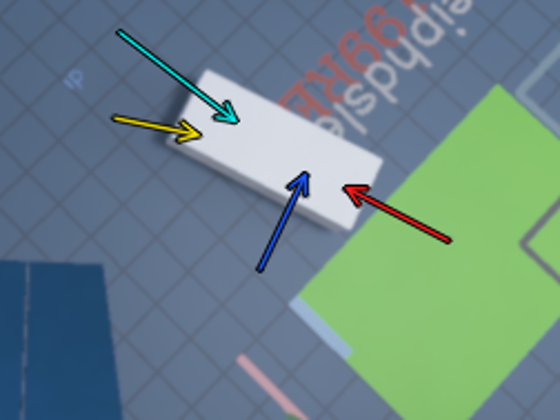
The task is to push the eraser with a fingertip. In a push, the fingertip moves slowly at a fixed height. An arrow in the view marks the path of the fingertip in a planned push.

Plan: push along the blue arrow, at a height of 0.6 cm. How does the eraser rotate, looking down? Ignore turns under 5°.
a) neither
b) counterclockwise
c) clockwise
b
